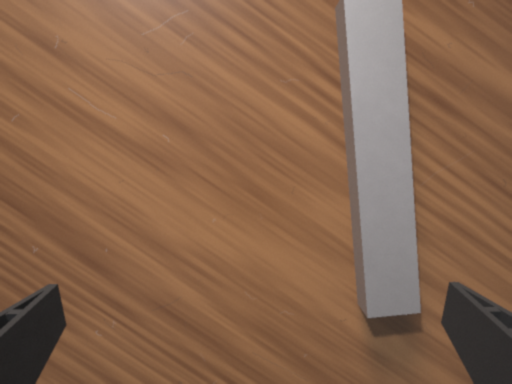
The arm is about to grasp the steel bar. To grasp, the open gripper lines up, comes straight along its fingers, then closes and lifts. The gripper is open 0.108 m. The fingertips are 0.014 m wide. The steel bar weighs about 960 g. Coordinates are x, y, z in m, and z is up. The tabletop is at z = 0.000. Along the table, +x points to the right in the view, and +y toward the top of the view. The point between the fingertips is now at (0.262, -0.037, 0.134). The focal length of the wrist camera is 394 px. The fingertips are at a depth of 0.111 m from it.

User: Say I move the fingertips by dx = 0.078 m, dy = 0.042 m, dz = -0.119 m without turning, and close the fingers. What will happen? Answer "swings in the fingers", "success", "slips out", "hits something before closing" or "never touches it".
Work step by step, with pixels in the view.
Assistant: Open fingertips: (296, 153) and (485, 153)
Their height above the table: 0.016 m
Way in: clear.
The fingers overlap it by 0.008 m from their tips.
Width at the pads: 0.031 m
Once gripped, the pads press on it head-on.
Weight: about 960 g
Center of mass: (377, 159)
The pads can hold that.
Answer: success
